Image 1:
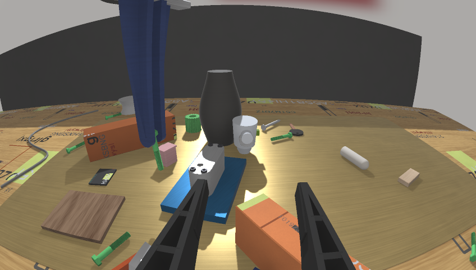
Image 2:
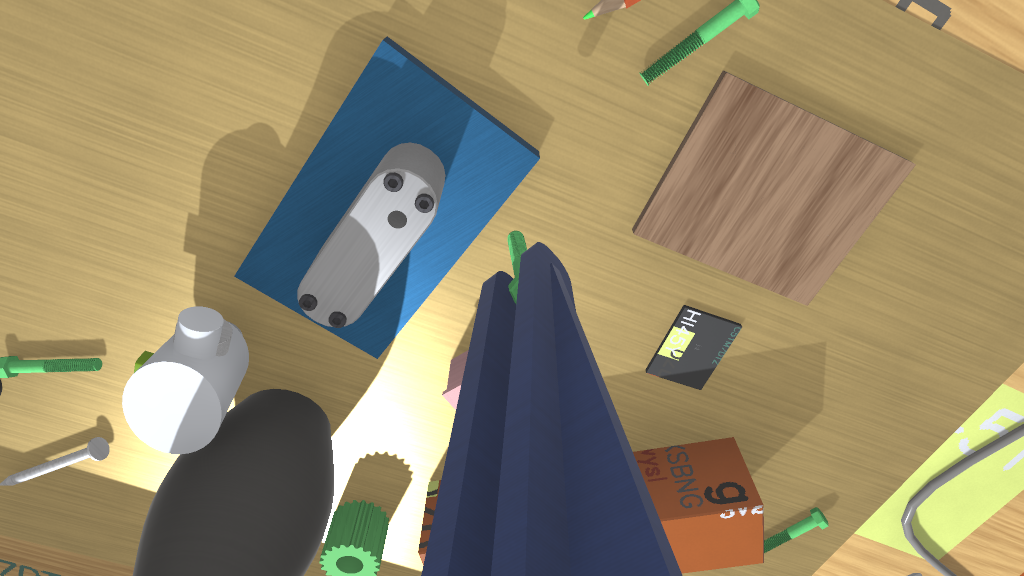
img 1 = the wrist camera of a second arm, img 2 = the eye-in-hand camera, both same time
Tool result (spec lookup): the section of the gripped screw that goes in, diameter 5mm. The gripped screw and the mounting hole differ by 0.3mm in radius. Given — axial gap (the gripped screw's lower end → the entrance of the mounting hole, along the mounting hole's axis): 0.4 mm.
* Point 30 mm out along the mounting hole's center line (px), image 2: [377, 268]
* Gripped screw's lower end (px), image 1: [161, 169]
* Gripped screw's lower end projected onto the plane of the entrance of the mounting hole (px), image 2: [515, 237]
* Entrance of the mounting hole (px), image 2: [397, 219]
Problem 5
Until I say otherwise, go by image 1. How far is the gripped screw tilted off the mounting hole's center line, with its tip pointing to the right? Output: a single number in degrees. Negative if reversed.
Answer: 3.7
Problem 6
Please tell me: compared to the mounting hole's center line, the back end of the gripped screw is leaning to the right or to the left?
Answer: Left
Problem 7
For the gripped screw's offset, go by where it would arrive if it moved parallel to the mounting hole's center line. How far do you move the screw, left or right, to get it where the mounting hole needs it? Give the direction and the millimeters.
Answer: 34.3 mm right
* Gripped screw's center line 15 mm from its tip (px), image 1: [157, 154]
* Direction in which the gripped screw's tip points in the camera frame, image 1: [0.03, 0.88, 0.48]
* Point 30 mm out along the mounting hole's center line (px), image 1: [197, 132]
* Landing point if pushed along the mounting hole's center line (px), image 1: [161, 169]
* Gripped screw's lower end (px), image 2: [515, 238]
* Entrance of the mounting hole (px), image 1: [200, 164]
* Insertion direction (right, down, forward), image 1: [-0.01, 0.92, 0.39]
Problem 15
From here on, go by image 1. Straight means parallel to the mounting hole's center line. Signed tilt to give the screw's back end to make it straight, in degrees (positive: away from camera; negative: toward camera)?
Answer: +4.5°
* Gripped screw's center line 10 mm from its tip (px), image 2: [518, 251]
